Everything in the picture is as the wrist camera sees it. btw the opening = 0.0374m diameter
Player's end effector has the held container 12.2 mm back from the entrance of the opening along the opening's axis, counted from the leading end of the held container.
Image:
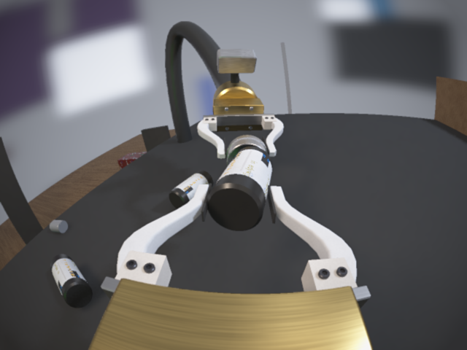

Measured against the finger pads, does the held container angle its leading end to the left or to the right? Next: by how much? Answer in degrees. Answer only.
12.0° right
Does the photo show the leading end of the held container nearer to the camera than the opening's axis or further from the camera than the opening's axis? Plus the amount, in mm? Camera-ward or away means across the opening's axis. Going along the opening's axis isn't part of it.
4.0 mm nearer
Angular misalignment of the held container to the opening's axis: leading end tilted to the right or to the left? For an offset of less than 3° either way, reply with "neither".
Right
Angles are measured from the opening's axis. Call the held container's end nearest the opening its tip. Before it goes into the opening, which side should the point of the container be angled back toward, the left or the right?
It should be angled back toward the left.
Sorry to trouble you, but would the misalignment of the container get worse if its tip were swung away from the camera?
Yes
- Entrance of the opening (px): (247, 163)
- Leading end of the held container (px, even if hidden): (253, 164)
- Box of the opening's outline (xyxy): [228, 144, 267, 180]
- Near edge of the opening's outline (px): (245, 144)
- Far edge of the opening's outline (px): (249, 180)
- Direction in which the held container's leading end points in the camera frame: [0.26, -0.43, 0.87]
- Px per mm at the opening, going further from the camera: 1.0
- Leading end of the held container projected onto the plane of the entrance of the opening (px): (252, 159)
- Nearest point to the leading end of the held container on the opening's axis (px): (247, 168)
